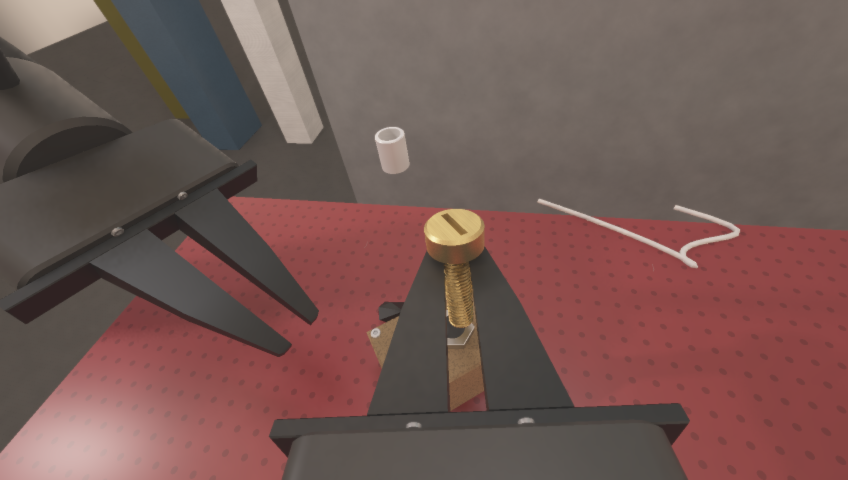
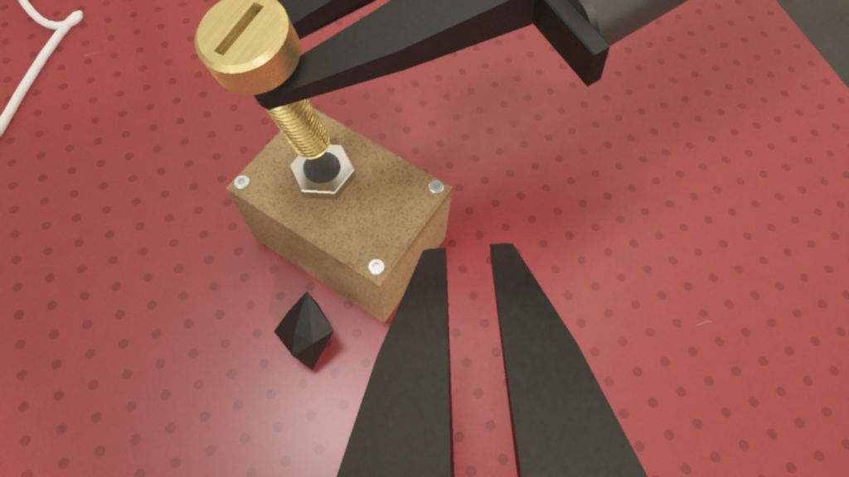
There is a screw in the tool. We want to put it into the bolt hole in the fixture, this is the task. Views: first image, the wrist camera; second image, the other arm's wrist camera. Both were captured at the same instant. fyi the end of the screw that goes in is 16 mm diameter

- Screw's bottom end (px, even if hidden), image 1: (461, 318)
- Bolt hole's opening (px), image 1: (452, 326)
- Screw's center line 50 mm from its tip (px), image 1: (456, 258)
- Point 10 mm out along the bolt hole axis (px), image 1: (451, 319)
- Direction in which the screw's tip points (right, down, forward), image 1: [0.11, 0.79, 0.60]
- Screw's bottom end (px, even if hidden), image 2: (312, 143)
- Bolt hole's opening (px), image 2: (321, 167)
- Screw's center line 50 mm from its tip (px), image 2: (268, 74)
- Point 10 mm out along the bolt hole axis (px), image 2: (318, 154)
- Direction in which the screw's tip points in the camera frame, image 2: [0.12, 0.33, 0.94]
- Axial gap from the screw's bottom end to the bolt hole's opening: 10.4 mm
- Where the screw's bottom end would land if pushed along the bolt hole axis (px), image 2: (316, 157)
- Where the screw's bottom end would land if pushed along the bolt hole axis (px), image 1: (461, 326)

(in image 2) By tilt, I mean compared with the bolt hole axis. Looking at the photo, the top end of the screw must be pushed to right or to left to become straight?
right

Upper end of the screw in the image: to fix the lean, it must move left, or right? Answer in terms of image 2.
right

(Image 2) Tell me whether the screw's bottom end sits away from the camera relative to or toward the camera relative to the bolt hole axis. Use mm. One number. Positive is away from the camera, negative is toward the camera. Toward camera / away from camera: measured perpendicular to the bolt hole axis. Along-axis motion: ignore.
5.9

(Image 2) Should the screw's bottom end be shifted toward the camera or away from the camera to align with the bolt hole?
Toward

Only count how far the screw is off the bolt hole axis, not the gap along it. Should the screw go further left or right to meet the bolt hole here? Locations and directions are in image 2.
right

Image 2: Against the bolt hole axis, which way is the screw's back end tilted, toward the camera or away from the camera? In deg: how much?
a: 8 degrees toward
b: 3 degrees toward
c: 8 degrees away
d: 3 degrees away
b

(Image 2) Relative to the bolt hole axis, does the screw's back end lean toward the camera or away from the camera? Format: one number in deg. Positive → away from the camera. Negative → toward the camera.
-3

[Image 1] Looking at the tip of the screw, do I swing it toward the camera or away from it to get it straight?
Away

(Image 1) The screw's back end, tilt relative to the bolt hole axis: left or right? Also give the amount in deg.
0 degrees
